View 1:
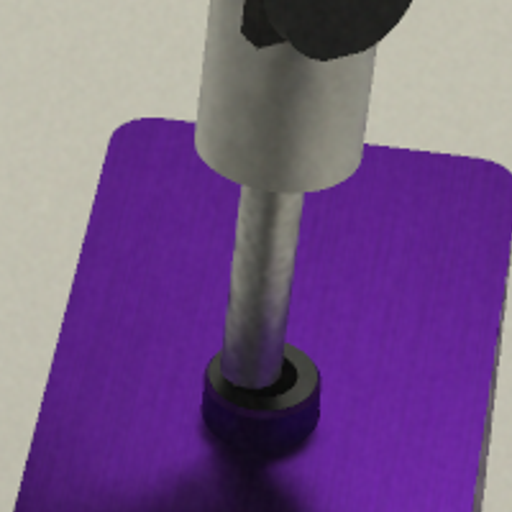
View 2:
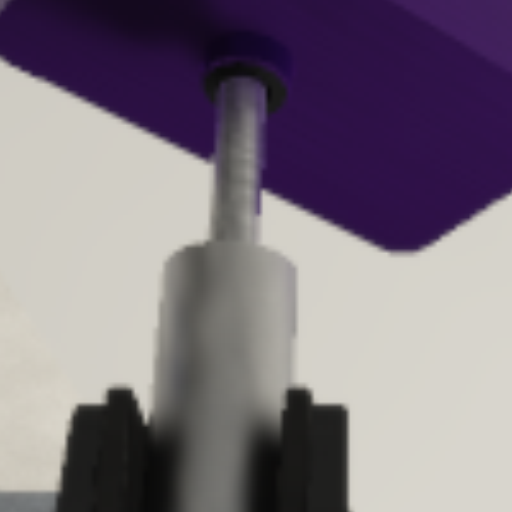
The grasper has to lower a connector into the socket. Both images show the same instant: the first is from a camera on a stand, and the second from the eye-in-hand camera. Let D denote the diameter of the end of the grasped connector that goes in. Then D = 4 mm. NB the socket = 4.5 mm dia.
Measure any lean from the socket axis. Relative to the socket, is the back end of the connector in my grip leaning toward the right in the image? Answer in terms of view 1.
Yes
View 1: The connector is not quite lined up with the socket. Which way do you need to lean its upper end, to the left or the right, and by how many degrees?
To the left, 3°
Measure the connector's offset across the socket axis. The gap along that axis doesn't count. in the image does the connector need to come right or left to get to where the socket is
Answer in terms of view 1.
right
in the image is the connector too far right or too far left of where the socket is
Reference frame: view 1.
too far left
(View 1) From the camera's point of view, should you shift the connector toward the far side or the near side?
The far side
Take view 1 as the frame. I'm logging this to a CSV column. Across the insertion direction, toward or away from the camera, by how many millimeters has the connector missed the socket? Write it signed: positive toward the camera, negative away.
1
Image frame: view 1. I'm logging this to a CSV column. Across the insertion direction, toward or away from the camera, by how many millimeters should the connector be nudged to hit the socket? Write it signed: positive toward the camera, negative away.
-1
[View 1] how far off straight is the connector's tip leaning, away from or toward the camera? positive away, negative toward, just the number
-6°
